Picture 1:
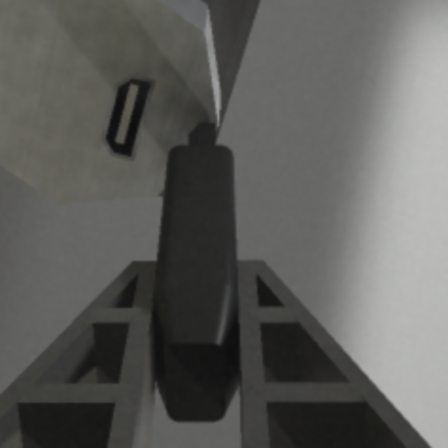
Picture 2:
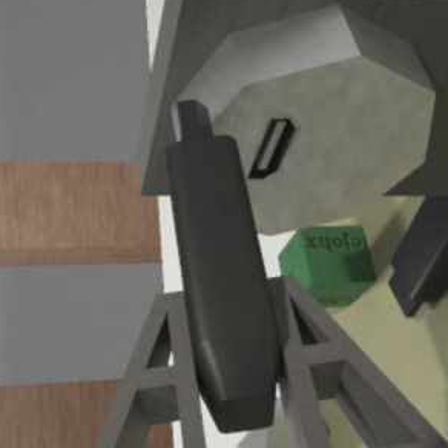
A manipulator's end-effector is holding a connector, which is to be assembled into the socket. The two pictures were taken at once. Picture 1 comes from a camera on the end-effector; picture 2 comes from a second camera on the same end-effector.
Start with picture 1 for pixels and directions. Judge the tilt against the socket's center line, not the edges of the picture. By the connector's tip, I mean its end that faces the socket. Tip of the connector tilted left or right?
Left
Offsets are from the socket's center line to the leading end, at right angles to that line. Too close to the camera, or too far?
Too far.
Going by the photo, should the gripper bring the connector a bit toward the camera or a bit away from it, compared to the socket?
A bit toward the camera, 5.5 mm.
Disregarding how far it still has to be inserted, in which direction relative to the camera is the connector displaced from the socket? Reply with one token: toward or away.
away
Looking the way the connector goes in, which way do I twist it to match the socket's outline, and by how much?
Clockwise, 15.8°
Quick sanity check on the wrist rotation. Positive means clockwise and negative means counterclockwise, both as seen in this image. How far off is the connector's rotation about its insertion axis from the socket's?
-15.8°
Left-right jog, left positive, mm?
13.6 mm
